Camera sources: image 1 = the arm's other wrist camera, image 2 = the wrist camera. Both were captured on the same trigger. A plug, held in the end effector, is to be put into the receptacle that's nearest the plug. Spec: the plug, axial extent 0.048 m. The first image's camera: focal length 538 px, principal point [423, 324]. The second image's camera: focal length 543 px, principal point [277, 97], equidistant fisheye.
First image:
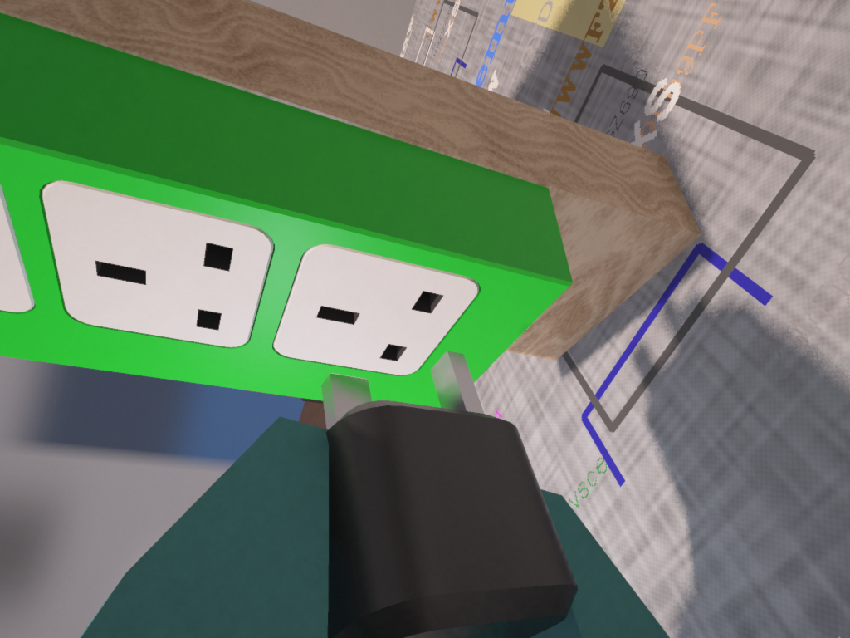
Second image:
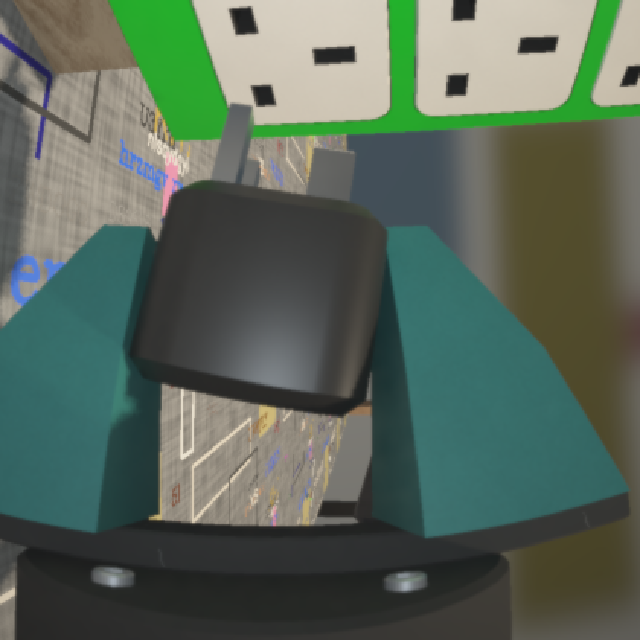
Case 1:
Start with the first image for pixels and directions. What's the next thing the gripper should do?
Swing the plug's rear end 10 degrees left and 7 degrees away from the camera, pivoting on its tip. Roll it 10 degrees counterclockwise, as seen from its rear end. Shift the plug 1.9 mm left and 5.1 mm away from the camera. Then guide it straight in.
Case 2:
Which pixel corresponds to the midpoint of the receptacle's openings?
[370, 321]
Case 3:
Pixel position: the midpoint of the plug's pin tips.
[378, 385]
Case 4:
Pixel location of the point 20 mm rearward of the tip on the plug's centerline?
[397, 477]
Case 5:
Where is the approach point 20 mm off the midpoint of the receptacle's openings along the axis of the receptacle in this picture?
[368, 401]
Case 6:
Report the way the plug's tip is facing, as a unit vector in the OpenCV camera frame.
[-0.22, -0.74, 0.63]
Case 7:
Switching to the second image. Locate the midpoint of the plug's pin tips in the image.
[295, 147]
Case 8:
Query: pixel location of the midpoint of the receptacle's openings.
[298, 57]
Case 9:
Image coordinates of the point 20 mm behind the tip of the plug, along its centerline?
[277, 245]
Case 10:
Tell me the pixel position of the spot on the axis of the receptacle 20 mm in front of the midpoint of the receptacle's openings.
[292, 132]
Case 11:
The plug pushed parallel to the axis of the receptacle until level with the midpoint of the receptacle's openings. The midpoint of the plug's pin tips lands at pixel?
[301, 76]
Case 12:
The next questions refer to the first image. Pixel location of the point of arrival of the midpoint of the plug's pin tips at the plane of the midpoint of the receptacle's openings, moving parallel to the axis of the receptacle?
[378, 308]
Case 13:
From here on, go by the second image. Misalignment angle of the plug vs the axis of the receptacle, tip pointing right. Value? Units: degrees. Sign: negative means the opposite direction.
6
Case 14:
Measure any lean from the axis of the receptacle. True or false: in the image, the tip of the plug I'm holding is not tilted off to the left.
True
